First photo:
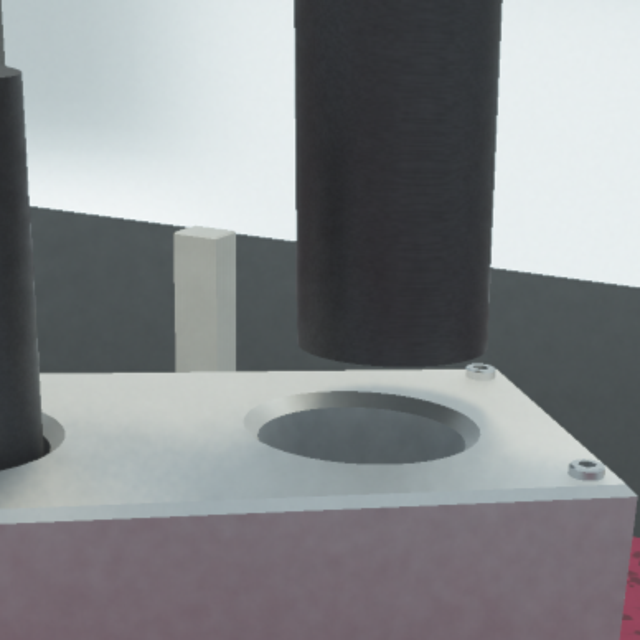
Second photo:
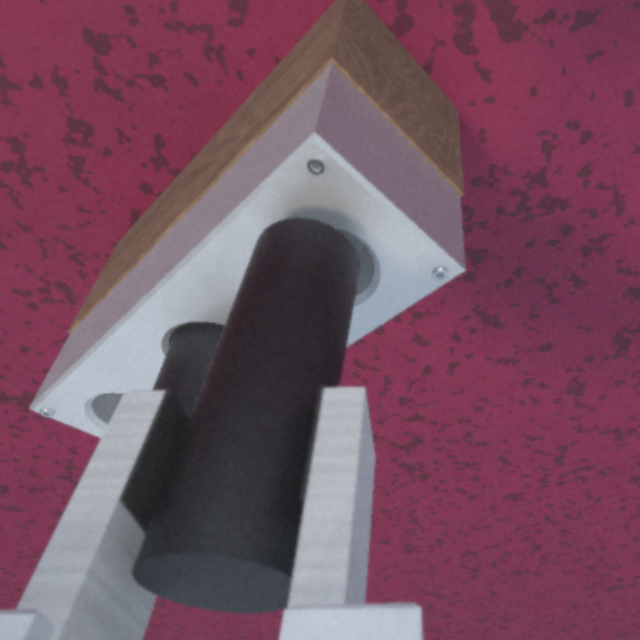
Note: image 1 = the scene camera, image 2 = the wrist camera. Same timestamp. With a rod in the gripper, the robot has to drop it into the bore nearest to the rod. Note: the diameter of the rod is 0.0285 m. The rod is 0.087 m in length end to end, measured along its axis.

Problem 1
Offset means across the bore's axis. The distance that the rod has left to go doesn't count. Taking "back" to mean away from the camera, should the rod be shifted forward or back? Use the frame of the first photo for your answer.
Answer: forward
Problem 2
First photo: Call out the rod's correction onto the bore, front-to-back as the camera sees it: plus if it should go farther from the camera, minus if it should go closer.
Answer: -11 mm
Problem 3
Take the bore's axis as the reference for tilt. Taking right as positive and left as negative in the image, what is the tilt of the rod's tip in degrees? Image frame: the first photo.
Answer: 1.7°
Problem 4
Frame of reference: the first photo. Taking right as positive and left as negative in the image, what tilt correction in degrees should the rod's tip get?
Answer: -1.7°
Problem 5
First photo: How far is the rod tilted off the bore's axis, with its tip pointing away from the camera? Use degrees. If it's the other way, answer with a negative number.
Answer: -1.6
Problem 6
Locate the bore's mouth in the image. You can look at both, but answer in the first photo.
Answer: [363, 425]
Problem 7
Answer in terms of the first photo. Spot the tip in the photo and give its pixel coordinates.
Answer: [392, 344]
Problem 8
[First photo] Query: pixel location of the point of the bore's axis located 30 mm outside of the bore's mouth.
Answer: [371, 215]
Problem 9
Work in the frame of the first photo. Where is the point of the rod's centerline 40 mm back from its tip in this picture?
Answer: [397, 60]
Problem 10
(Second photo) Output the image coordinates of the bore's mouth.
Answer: [323, 270]
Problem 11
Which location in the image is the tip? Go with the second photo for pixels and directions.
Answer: [308, 261]
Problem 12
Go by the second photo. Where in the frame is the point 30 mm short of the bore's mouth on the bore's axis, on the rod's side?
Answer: [310, 345]
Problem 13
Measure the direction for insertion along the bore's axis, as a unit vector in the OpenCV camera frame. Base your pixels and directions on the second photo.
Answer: [-0.01, -0.75, 0.66]
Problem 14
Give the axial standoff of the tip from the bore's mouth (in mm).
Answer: 9 mm
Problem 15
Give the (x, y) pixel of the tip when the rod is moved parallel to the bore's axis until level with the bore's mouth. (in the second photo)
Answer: [312, 239]
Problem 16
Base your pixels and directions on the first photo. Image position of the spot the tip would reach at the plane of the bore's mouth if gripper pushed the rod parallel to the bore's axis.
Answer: [389, 404]
